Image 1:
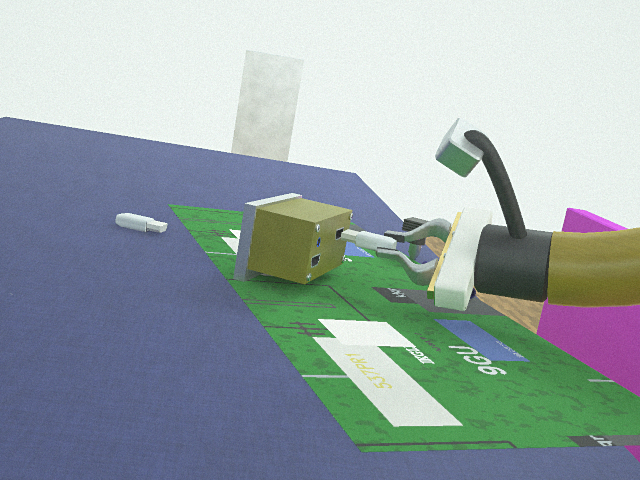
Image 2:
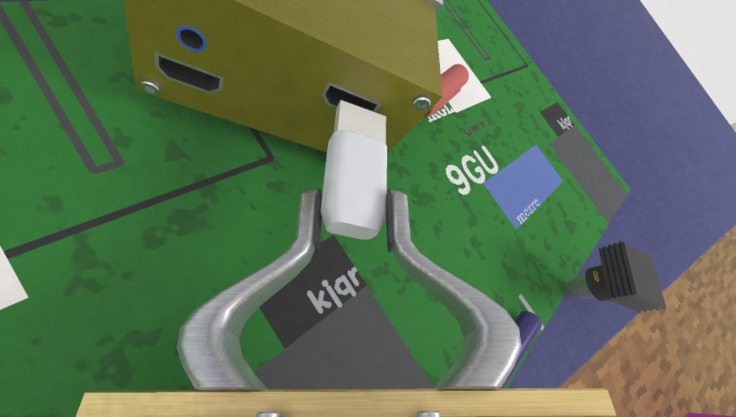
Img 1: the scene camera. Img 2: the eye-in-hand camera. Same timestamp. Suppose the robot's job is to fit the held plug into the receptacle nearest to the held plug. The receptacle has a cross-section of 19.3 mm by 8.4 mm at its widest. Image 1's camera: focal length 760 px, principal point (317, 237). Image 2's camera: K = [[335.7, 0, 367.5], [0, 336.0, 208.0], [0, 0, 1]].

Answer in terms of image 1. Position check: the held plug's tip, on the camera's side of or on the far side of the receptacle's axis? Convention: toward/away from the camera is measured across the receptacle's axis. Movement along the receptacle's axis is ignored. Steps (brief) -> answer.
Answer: Image 1: tip at (343, 234), receptacle at (339, 233)
Image 2: tip at (359, 114), receptacle at (349, 102)
Let g be the gap along the axis, d the offset away from image 1's camera, and s the offset downward in image 1
s ≈ -0.1 mm
In image 1 it looks 4.2 mm out along the axis: 0.96 g + 0.29 d = 4.2
In image 2 it looks 4.2 mm across the axis (right is positive): 0.84 d - 0.54 s = 4.2
Solving: g = 2.9 mm, d = 4.9 mm
So: Far side
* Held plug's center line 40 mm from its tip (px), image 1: (384, 244)
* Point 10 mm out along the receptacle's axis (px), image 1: (349, 236)
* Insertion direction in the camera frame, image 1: [-0.92, -0.23, 0.31]
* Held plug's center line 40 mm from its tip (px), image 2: (353, 206)
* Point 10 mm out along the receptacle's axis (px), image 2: (348, 122)
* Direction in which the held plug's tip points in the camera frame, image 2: [0.04, -0.89, 0.46]
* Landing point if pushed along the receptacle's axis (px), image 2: (360, 108)
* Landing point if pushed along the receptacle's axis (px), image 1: (340, 234)
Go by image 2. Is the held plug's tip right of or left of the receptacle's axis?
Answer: Right
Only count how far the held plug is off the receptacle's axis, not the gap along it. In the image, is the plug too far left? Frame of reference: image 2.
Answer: No
